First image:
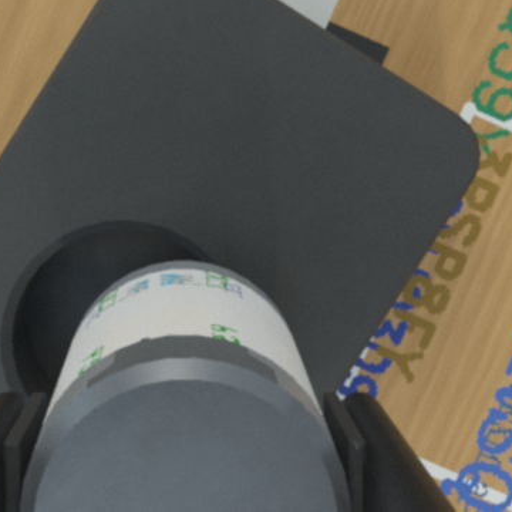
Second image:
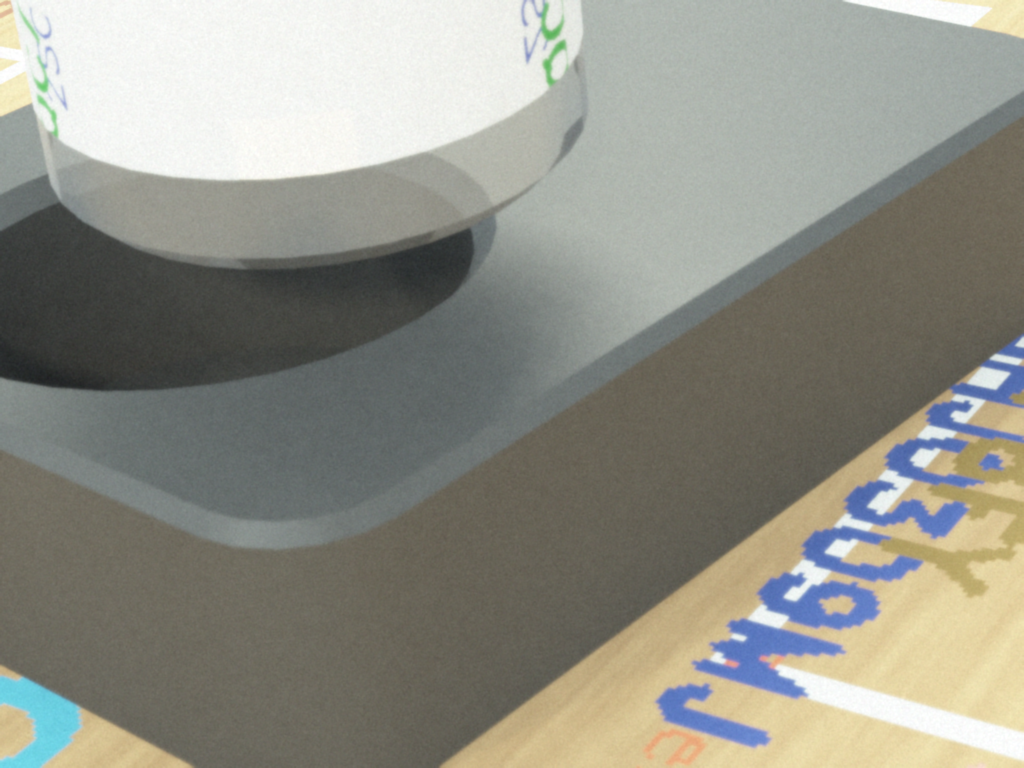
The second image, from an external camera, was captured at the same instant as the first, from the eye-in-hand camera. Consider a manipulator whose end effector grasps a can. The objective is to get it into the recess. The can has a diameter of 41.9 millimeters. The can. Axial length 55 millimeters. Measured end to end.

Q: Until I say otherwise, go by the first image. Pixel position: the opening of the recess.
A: (122, 342)
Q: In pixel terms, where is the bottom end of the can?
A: (183, 369)
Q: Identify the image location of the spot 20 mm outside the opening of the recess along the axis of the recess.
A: (115, 373)
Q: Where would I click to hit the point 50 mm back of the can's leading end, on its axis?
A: (185, 505)
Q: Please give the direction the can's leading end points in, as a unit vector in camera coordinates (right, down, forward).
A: [-0.01, -0.09, 1.00]
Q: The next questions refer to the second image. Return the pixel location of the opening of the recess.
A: (203, 247)
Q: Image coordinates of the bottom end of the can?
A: (321, 148)
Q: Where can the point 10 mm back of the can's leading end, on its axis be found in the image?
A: (304, 30)
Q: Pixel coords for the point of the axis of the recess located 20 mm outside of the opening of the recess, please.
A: (165, 15)
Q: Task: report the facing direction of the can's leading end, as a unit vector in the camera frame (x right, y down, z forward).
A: [0.09, 0.85, 0.52]
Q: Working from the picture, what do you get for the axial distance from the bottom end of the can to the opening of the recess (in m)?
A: 0.0096 m
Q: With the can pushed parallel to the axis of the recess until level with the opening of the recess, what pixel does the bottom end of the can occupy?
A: (336, 259)
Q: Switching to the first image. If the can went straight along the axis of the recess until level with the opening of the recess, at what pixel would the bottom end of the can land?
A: (183, 355)
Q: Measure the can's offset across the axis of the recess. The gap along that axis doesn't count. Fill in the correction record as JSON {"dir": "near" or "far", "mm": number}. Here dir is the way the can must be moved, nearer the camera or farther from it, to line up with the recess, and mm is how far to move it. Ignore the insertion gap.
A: {"dir": "near", "mm": 1.1}
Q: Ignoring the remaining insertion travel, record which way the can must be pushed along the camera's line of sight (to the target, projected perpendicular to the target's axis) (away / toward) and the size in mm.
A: Toward, 1.1 mm
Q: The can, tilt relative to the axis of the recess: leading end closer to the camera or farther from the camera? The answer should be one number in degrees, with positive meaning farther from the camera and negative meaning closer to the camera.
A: -3
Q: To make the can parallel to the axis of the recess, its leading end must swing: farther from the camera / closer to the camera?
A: Farther
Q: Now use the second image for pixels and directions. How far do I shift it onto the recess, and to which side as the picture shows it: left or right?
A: 10.5 mm to the left
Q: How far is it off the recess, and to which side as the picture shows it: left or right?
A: 10.5 mm to the right
